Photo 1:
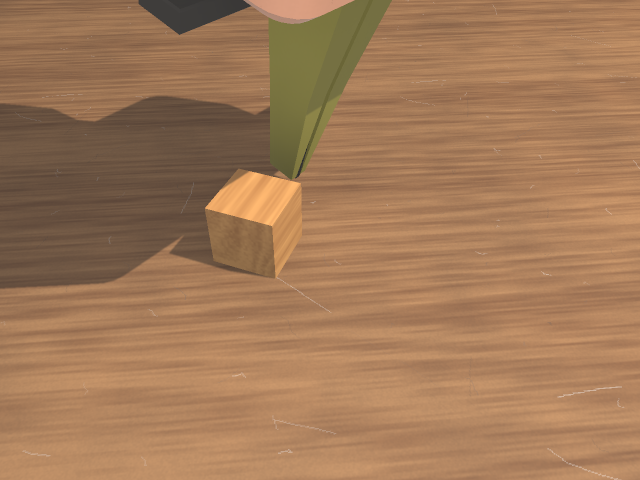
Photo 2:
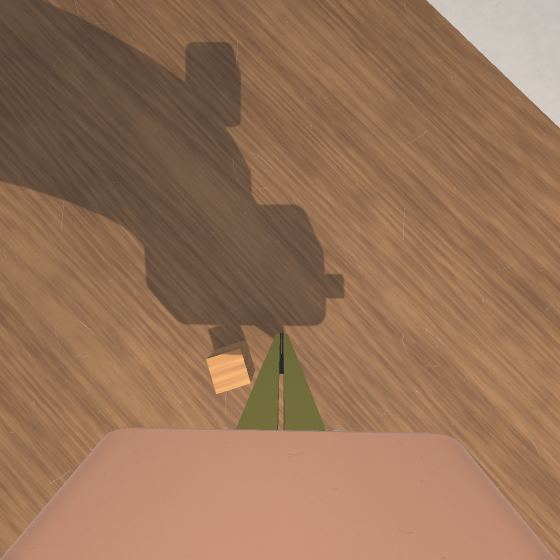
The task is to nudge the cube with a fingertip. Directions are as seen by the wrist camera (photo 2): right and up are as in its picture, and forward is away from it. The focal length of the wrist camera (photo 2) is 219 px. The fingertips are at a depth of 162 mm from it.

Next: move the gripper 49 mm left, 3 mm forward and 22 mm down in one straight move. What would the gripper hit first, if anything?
The cube
